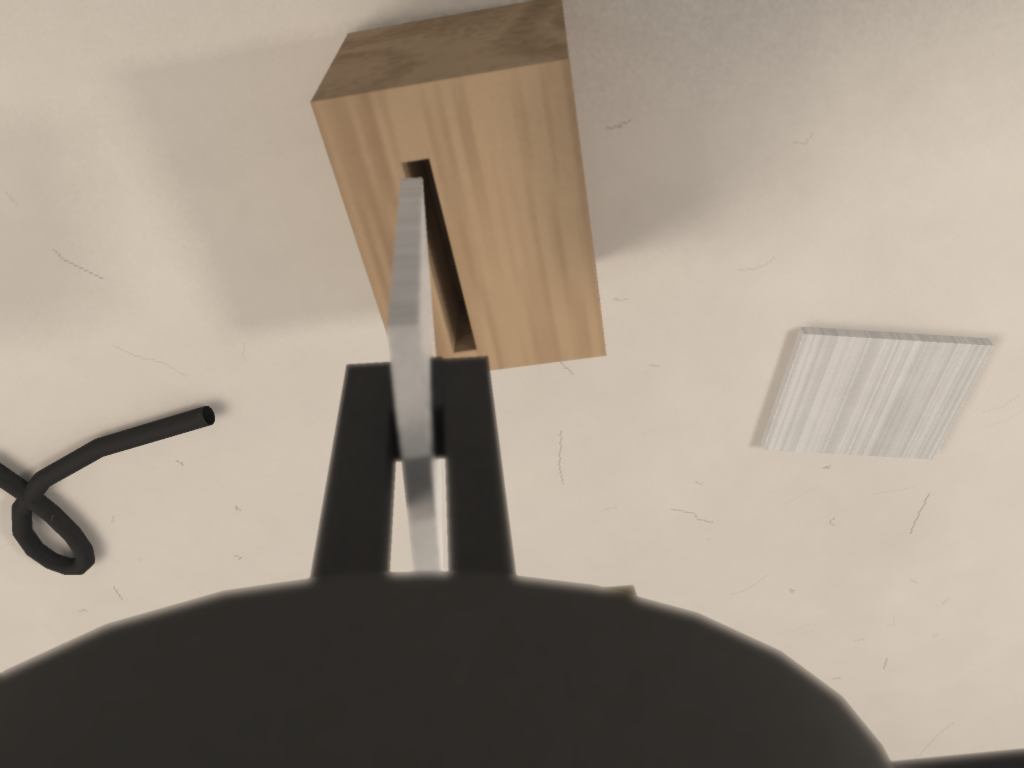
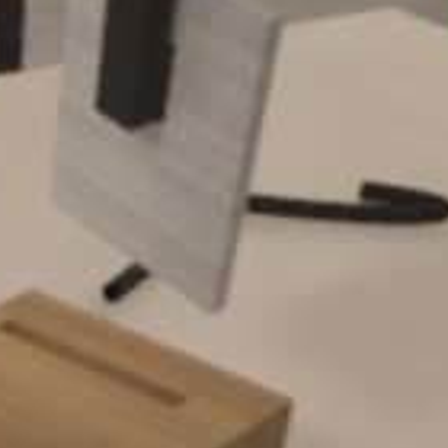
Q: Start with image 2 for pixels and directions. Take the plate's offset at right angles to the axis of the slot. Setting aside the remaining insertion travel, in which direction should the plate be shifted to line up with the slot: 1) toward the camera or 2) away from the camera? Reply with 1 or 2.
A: 2

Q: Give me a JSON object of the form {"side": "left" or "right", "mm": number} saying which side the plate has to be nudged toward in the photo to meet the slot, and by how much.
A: {"side": "left", "mm": 7.2}

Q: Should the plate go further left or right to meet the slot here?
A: left

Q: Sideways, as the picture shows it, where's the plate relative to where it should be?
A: Too far right

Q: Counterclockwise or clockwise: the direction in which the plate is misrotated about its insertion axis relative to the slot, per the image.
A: clockwise

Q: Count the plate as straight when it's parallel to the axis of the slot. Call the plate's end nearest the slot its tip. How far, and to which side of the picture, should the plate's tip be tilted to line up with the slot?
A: 2° to the right

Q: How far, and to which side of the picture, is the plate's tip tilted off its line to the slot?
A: 2° to the left

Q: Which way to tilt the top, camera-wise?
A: Away from the camera.

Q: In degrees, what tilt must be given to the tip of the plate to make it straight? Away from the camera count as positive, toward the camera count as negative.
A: -10°
